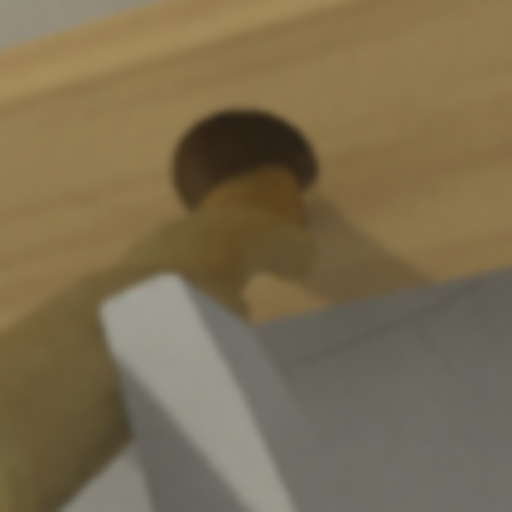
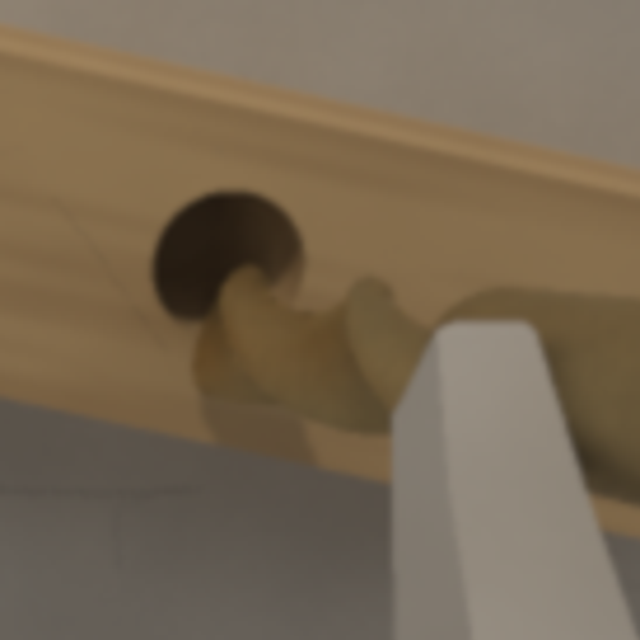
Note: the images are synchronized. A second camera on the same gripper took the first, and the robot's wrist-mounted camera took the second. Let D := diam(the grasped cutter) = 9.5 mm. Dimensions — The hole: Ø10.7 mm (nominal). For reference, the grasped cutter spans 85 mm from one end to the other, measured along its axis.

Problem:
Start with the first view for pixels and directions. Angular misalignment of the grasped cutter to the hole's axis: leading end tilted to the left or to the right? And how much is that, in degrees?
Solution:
7° right
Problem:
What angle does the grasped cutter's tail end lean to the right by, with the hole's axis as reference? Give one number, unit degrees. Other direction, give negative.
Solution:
-7
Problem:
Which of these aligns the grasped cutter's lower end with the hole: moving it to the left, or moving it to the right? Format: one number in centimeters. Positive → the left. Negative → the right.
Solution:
0.4
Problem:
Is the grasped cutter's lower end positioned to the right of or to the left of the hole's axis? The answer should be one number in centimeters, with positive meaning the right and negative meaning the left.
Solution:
0.4
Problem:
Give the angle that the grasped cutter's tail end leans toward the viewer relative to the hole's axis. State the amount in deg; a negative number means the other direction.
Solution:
8
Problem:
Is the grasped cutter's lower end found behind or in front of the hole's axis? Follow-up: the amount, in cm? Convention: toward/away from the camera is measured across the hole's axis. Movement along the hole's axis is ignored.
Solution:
0.3 cm behind
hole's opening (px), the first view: (243, 171)
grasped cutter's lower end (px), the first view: (276, 221)
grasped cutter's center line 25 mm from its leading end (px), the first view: (205, 278)
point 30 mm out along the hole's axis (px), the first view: (187, 309)
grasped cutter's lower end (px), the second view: (232, 332)
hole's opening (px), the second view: (228, 265)
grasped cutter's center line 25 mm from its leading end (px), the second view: (357, 353)
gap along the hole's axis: 0.1 cm
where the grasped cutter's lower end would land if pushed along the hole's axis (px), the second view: (228, 329)
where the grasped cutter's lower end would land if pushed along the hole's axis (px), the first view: (278, 217)
